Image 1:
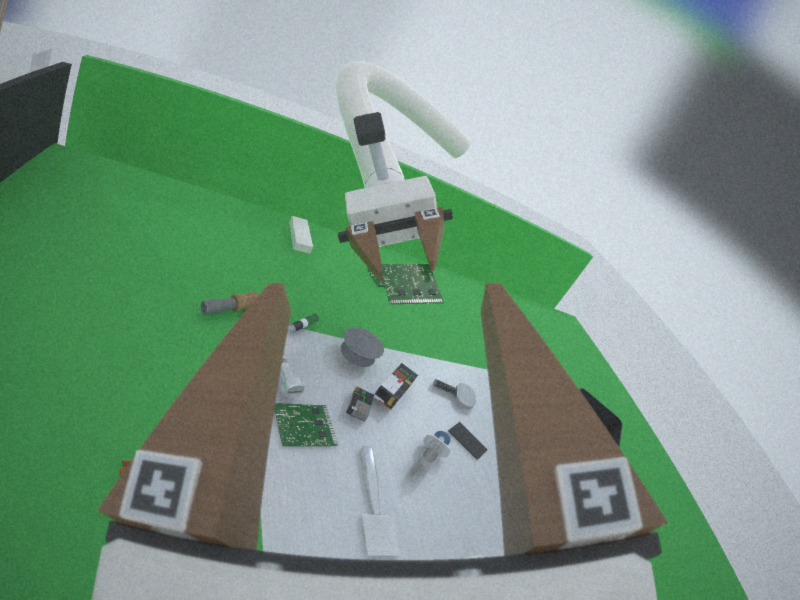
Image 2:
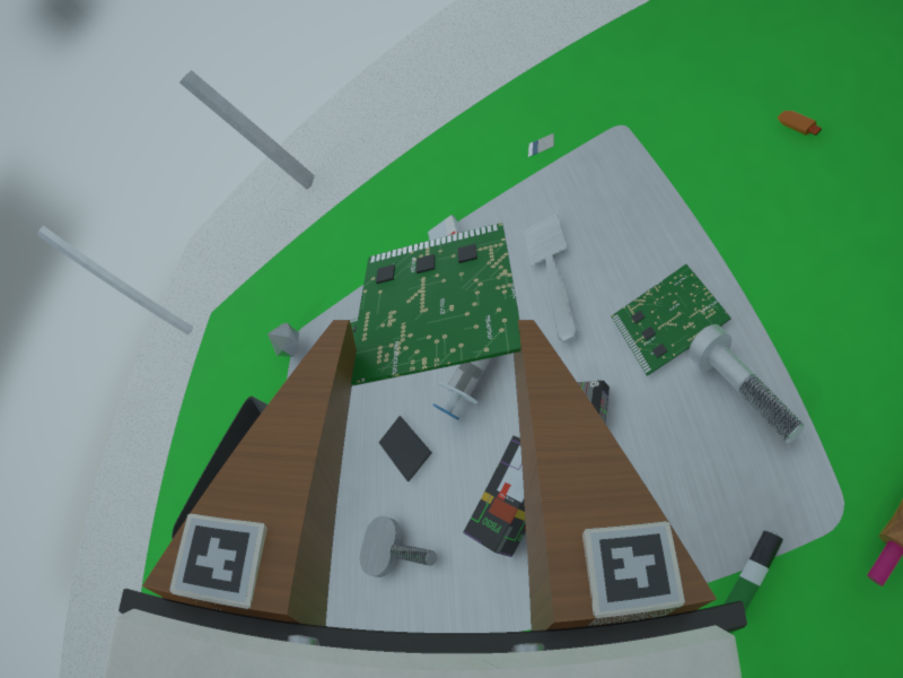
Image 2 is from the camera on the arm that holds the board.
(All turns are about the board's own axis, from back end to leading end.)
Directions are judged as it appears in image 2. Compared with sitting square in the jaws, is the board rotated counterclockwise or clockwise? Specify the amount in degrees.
counterclockwise, 16°
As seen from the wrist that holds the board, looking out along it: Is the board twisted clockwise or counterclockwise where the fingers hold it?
counterclockwise
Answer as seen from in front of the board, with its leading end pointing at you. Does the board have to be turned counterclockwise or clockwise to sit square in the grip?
counterclockwise
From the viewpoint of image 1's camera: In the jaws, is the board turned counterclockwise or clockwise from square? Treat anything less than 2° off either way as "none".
clockwise
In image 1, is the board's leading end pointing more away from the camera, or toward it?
toward
